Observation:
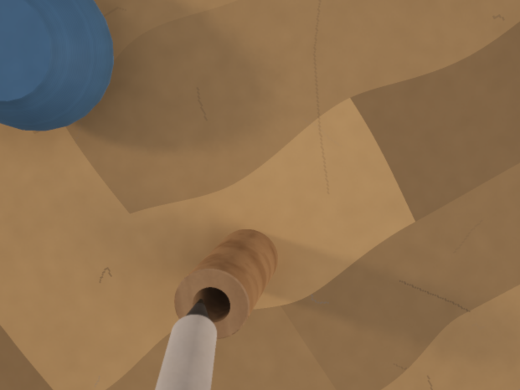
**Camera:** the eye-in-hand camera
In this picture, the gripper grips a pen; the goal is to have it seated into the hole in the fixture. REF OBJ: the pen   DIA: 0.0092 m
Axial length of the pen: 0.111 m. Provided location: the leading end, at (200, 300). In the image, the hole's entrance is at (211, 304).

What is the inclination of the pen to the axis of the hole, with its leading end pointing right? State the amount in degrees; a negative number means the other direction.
-13
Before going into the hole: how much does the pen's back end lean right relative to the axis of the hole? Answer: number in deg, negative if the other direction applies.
+13
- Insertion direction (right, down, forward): [0.00, -0.22, 0.98]
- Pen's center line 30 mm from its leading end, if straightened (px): (151, 359)
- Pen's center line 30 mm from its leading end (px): (188, 363)
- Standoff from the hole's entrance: 15.7 mm
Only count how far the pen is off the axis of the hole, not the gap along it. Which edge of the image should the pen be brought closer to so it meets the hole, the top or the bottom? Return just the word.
bottom
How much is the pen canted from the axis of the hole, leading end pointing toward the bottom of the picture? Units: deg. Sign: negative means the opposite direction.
-2
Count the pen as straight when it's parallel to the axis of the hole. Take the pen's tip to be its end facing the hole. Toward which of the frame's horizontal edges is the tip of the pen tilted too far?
Toward the top edge
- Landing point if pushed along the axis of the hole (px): (219, 278)
